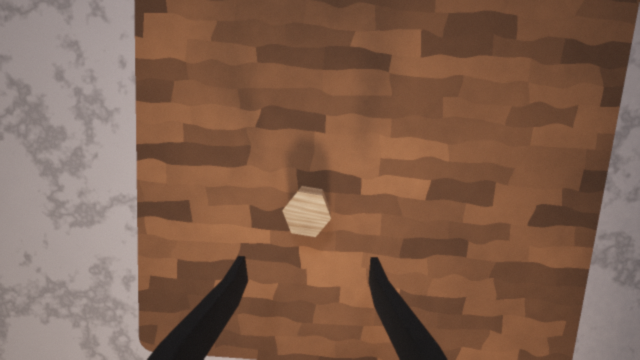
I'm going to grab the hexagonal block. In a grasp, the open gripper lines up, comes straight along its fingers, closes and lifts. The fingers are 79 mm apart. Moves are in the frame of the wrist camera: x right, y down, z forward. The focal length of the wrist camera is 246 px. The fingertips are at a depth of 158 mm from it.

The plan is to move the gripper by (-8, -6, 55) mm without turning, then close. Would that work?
No

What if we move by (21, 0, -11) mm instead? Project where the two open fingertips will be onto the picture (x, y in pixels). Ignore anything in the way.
(277, 275) and (408, 276)

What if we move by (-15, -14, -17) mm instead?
(212, 256) and (348, 257)
